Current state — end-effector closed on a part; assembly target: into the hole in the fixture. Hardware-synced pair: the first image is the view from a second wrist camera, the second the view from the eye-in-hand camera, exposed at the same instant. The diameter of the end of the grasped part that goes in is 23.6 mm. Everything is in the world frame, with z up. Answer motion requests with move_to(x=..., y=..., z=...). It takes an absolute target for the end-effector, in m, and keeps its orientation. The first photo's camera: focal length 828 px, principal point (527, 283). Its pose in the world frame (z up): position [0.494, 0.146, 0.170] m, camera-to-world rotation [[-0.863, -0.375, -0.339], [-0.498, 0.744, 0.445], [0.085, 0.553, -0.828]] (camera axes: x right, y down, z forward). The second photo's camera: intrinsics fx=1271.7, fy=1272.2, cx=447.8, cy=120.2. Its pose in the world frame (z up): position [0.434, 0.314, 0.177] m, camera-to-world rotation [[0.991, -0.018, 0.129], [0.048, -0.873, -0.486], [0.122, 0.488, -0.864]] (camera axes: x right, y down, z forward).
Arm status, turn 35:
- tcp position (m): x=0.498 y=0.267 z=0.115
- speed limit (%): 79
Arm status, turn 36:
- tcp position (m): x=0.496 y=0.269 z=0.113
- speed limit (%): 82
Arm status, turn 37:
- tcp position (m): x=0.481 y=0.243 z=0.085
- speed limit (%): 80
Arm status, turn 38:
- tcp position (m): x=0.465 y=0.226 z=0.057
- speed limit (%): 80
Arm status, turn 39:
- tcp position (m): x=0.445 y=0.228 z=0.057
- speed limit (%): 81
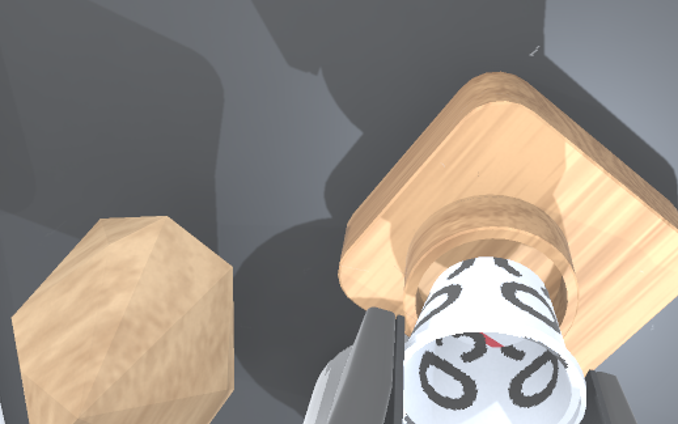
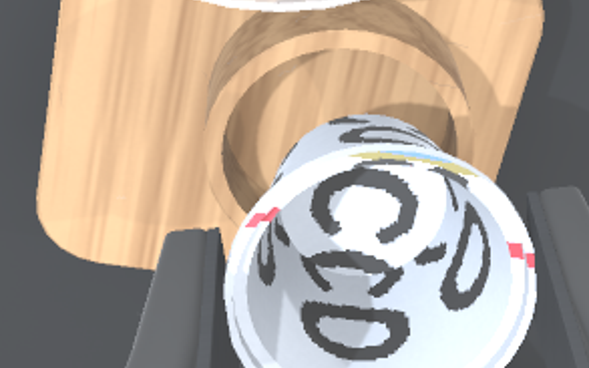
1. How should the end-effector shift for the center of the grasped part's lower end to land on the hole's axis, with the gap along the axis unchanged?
move_to(x=0.442, y=0.231, z=0.057)
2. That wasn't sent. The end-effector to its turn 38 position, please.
move_to(x=0.465, y=0.226, z=0.057)
